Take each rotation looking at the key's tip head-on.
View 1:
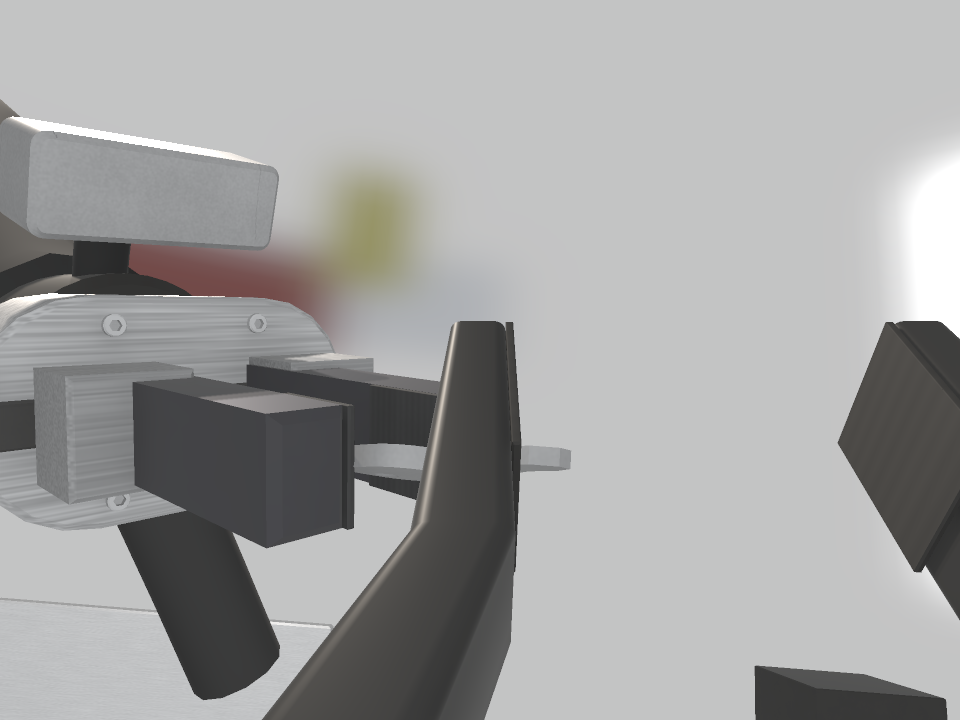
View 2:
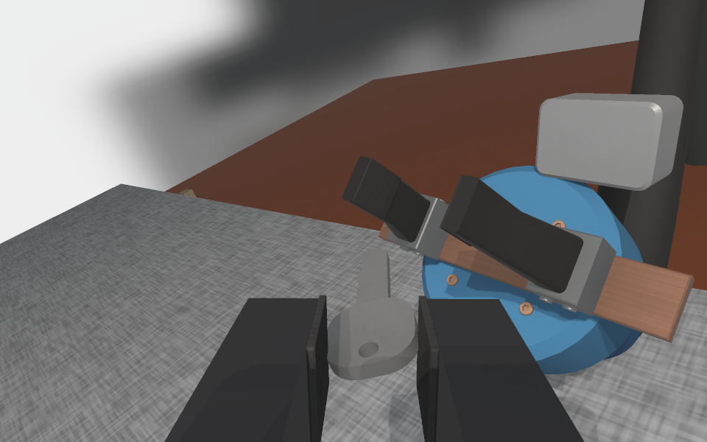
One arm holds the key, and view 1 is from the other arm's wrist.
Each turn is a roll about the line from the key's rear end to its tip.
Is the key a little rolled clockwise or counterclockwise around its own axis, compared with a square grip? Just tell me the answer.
clockwise
